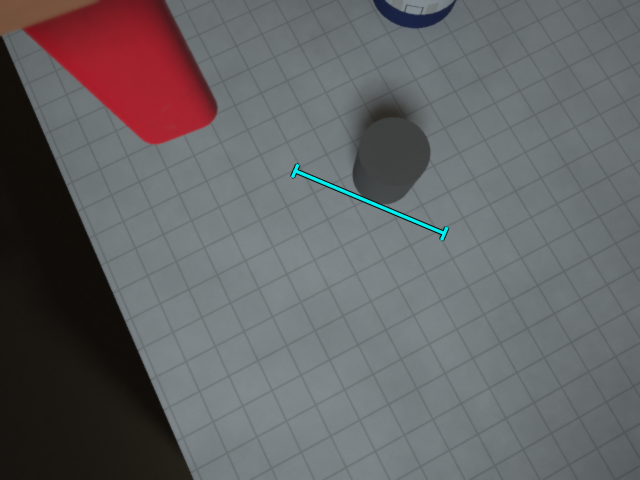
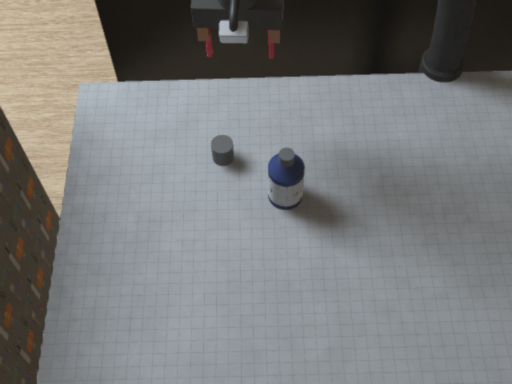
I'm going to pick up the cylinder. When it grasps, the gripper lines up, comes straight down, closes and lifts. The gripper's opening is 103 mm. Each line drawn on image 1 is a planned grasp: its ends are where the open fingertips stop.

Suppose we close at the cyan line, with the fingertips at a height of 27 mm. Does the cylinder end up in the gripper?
No

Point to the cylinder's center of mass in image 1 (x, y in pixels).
(388, 163)
